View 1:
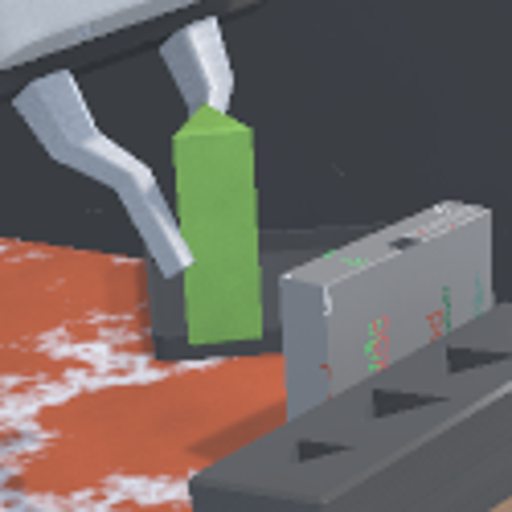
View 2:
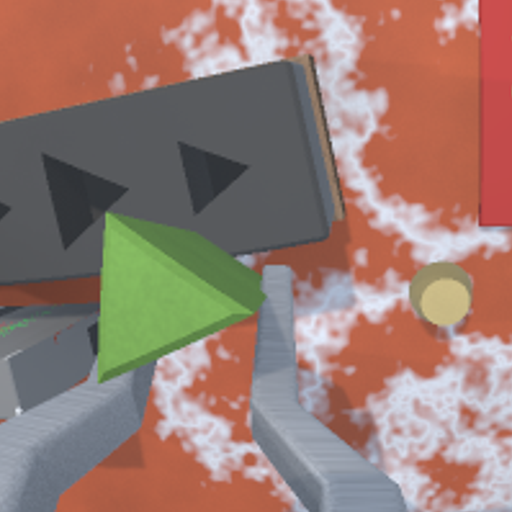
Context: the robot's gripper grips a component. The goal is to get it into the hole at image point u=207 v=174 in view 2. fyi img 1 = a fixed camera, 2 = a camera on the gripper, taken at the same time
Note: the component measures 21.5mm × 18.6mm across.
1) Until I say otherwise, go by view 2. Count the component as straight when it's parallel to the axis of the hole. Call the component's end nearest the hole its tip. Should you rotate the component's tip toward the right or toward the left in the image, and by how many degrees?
Toward the right, 6°

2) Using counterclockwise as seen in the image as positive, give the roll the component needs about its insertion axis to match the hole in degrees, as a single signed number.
14

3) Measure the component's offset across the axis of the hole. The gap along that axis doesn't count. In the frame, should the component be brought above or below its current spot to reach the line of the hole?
Above

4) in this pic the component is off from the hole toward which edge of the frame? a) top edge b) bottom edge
b

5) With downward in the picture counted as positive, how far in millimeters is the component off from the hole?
+18.3 mm

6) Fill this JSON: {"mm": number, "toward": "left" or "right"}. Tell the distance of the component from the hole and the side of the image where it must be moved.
{"mm": 12.0, "toward": "left"}

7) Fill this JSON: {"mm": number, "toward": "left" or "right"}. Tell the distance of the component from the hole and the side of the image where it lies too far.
{"mm": 12.0, "toward": "right"}

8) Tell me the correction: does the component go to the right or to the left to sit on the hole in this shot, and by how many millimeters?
To the left, 12.0 millimeters

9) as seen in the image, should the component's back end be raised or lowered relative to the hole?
it should be lowered.

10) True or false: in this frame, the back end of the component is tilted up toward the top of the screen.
True

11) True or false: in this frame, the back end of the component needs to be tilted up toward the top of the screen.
False
